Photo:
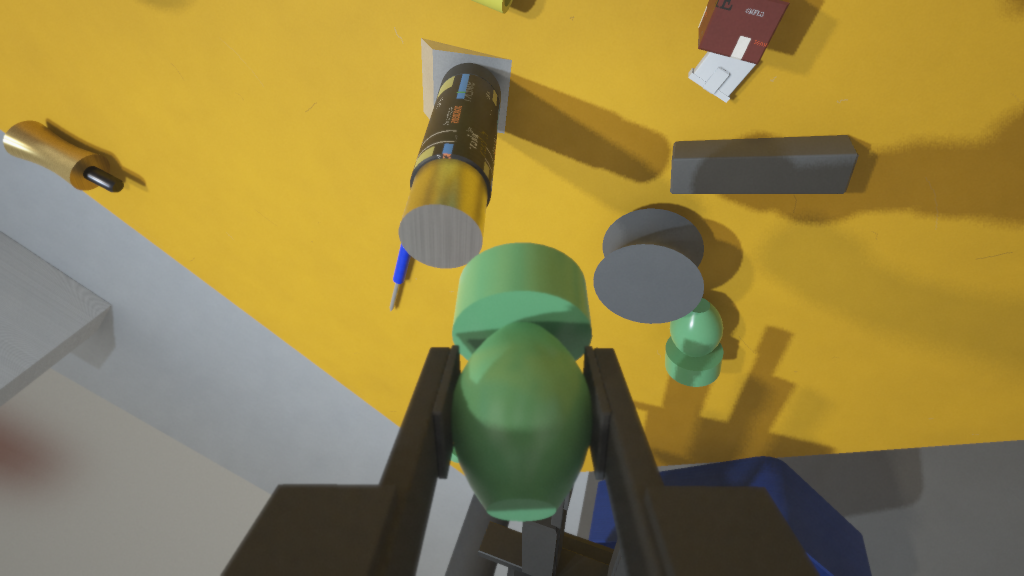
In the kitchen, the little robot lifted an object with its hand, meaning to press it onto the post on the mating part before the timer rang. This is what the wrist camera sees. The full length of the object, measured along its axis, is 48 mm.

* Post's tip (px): [440, 238]
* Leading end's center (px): [522, 289]
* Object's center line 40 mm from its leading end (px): [521, 460]
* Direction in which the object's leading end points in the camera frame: [0.00, -0.72, 0.69]
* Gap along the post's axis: 24 mm
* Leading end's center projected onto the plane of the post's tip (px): [522, 224]
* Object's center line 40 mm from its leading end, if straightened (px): [520, 460]

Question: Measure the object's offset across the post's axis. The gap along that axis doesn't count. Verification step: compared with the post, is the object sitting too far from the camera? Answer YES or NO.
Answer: NO

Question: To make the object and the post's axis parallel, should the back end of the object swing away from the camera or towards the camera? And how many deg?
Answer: 0 degrees

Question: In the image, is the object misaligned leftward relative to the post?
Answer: No

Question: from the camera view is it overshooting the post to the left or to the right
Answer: to the right
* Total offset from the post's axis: 23 mm
